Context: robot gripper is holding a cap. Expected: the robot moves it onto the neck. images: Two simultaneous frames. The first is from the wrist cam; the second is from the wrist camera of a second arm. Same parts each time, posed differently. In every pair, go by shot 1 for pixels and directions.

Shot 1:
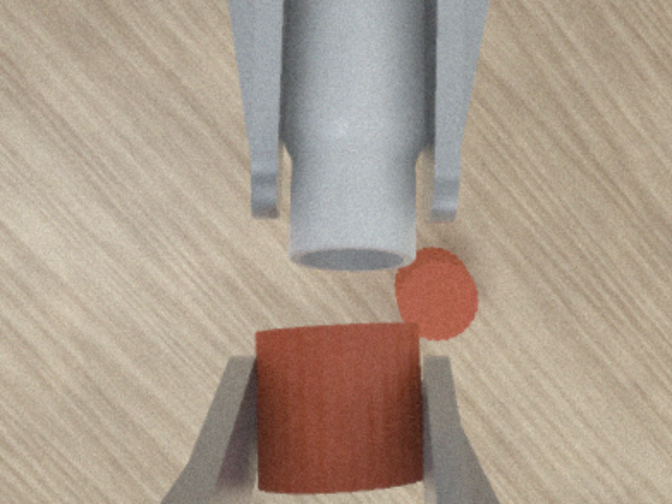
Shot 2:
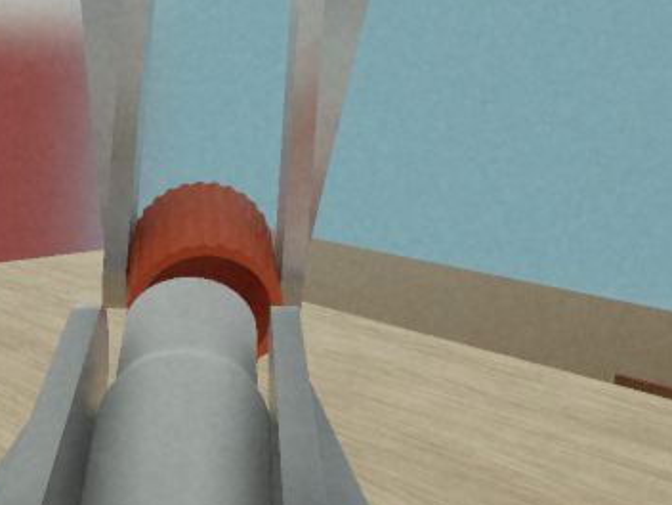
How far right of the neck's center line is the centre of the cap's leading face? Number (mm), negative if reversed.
-2

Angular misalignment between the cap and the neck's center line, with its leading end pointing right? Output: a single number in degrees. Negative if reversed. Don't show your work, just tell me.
-3

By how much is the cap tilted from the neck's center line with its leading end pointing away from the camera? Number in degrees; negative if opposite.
-5

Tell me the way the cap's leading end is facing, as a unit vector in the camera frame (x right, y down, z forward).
[-0.06, -0.97, 0.23]

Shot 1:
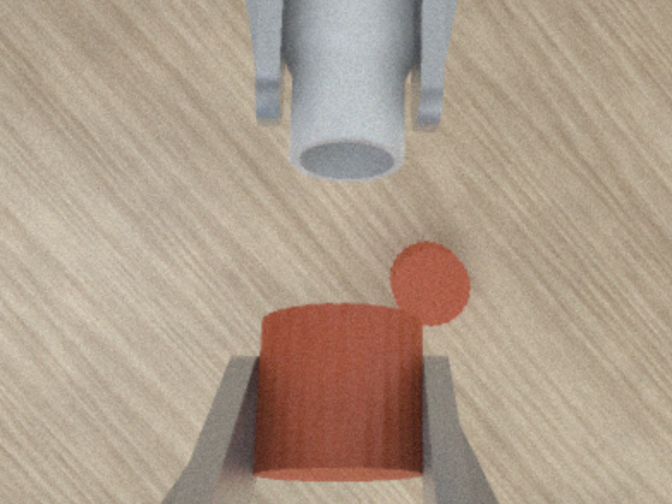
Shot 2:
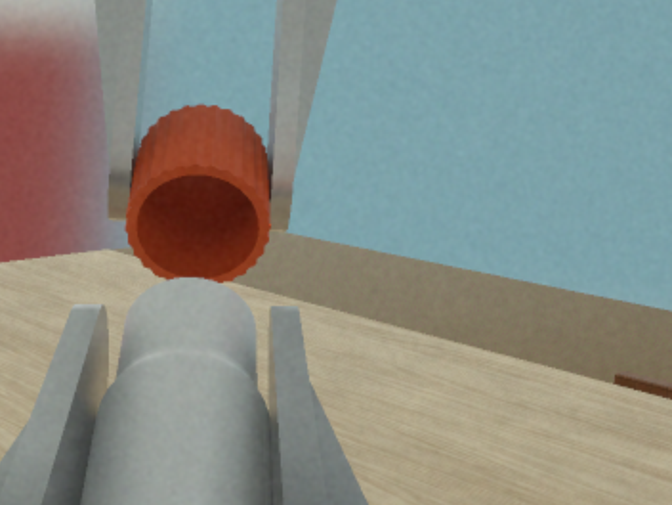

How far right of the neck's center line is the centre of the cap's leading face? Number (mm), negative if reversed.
0

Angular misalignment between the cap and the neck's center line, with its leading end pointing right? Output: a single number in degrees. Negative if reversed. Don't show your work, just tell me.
0

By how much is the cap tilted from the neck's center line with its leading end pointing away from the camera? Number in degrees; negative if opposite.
0

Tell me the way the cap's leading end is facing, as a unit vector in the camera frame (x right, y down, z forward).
[-0.01, -0.91, 0.40]

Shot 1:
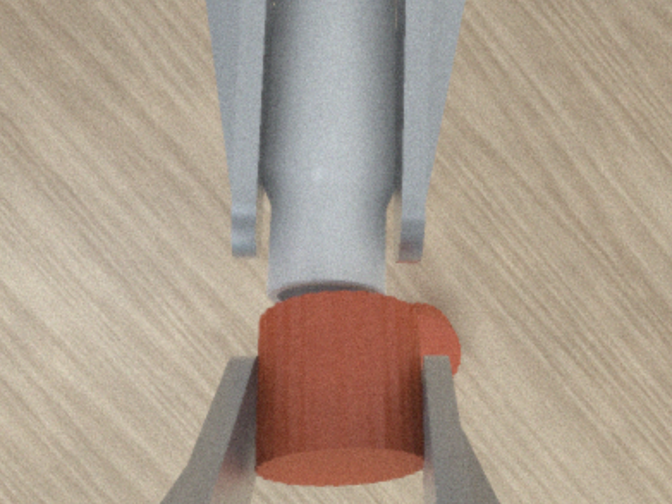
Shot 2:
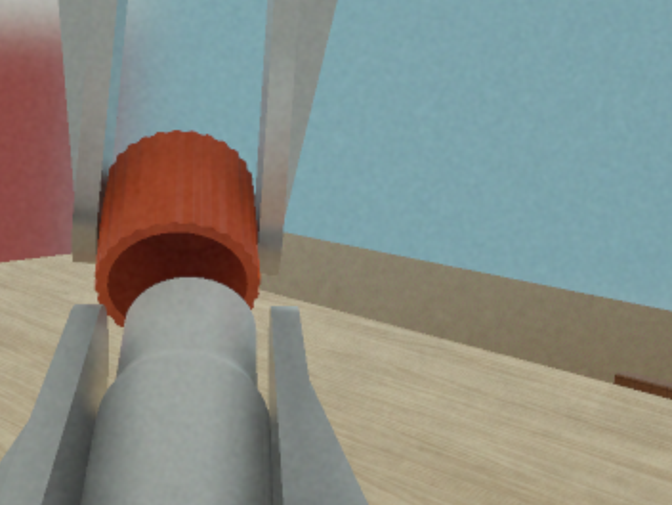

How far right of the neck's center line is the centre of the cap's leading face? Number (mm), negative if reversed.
2

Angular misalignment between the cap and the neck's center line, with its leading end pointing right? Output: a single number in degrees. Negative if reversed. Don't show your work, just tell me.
-2

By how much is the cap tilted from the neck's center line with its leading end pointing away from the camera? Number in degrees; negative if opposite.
8

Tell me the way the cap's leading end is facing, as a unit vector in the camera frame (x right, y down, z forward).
[-0.06, -0.86, 0.51]

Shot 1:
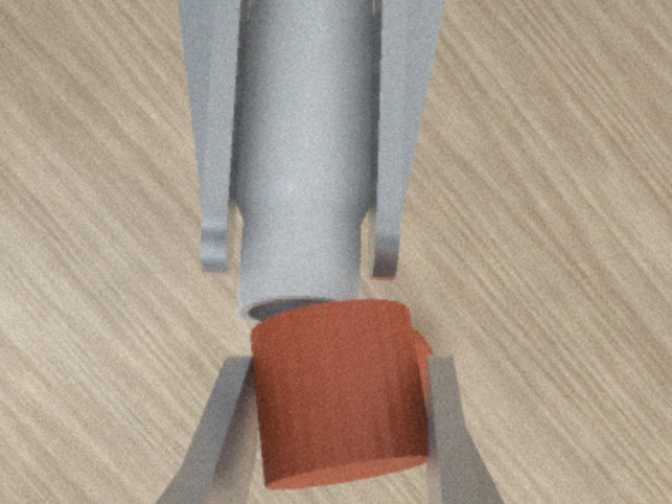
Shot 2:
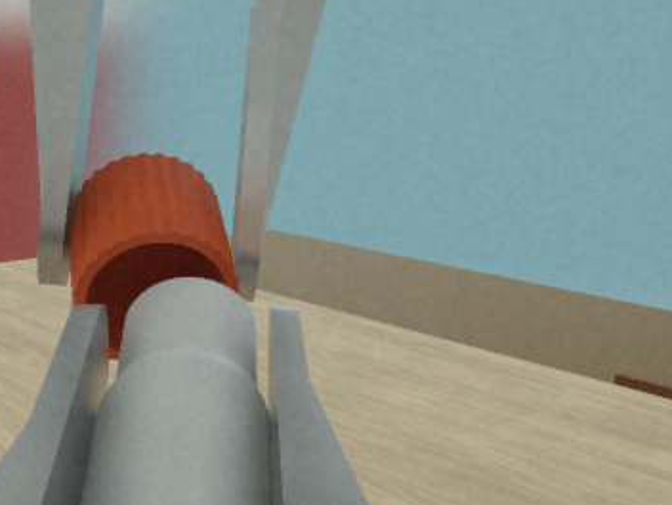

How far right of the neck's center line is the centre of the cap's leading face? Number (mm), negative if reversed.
5

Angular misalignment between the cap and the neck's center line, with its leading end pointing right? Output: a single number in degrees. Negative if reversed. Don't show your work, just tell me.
-9

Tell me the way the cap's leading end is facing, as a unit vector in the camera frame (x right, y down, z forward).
[-0.17, -0.90, 0.41]
